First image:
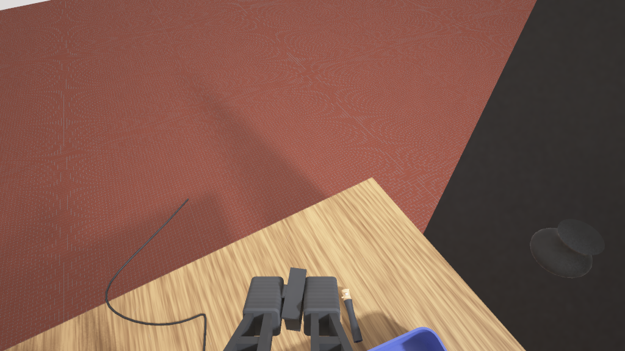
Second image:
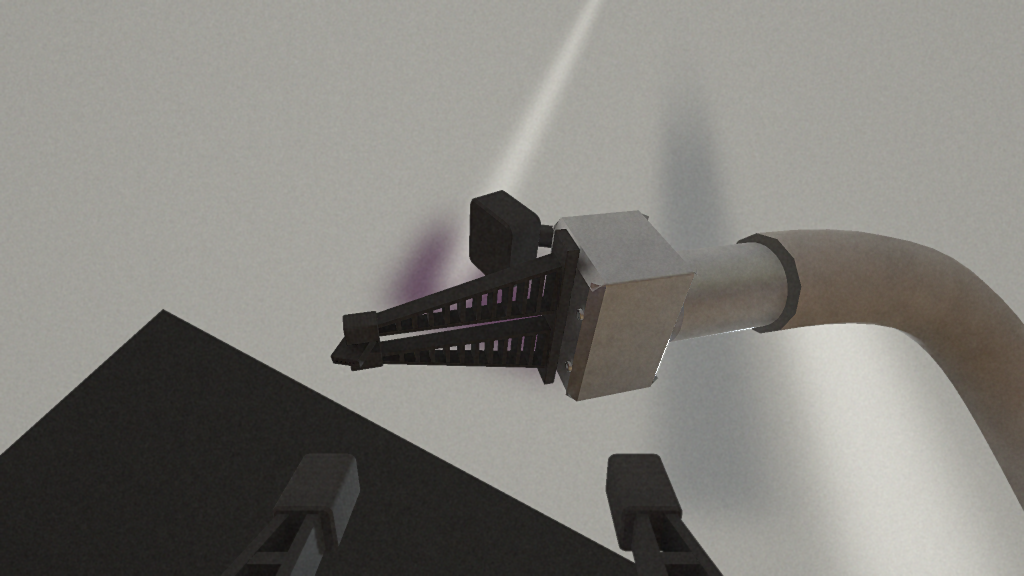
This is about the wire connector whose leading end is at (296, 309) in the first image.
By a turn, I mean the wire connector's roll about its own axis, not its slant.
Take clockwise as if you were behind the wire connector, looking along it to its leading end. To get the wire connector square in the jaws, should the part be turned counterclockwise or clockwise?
counterclockwise

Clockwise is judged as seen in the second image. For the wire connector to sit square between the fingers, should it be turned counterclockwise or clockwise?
clockwise

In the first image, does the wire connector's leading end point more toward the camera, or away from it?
away

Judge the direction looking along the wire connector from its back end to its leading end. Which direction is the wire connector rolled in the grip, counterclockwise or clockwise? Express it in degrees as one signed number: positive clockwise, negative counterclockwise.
8
